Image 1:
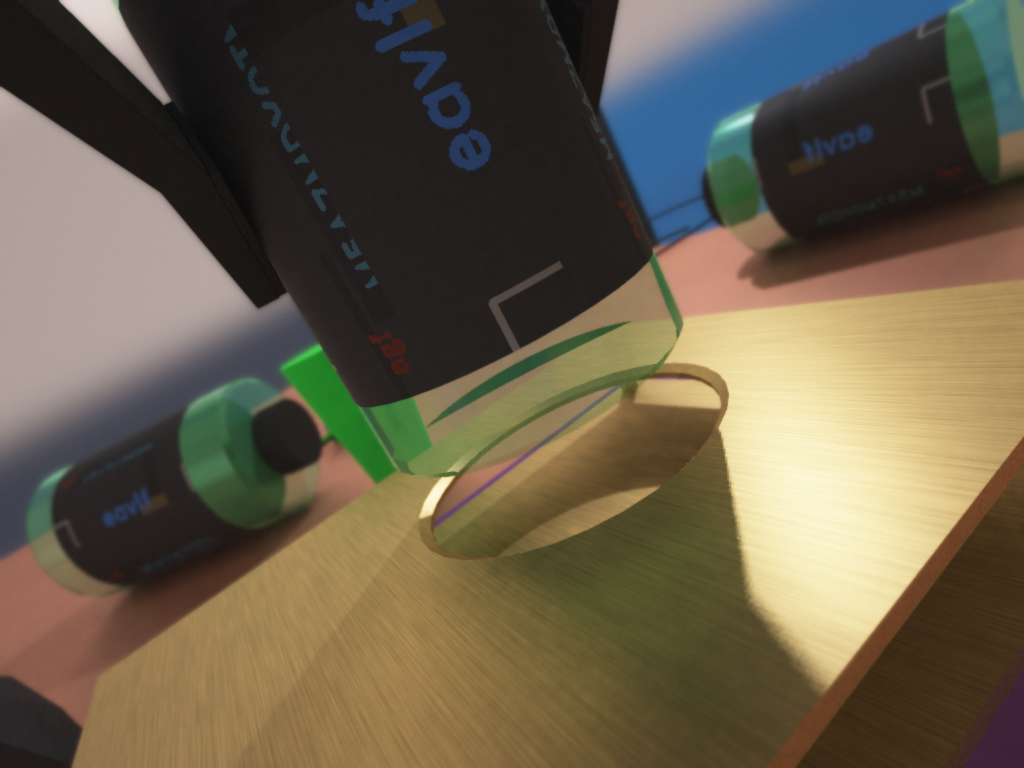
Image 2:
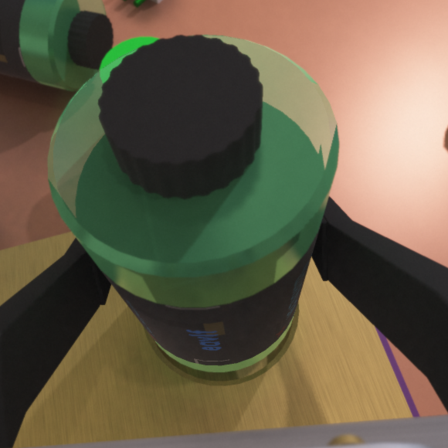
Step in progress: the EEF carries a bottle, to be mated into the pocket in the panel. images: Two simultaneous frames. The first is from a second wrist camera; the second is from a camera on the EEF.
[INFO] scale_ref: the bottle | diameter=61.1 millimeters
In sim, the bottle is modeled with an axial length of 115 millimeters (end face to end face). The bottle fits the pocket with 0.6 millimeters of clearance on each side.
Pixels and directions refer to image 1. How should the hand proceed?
It's lined up and straight, so slide it straight in.
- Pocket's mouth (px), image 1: (564, 446)
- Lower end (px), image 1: (536, 390)
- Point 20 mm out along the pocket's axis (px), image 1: (519, 359)
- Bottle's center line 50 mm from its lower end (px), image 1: (409, 146)
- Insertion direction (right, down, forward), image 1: [0.45, 0.86, 0.25]
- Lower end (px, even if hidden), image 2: (216, 294)
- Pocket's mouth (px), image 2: (218, 304)
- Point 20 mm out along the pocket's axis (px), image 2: (215, 288)
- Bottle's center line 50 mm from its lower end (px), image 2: (206, 241)
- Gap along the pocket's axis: 13 mm
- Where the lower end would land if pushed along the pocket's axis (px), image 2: (218, 304)
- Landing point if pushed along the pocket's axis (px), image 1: (565, 445)

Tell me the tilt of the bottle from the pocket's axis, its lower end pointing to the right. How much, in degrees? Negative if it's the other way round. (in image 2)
0
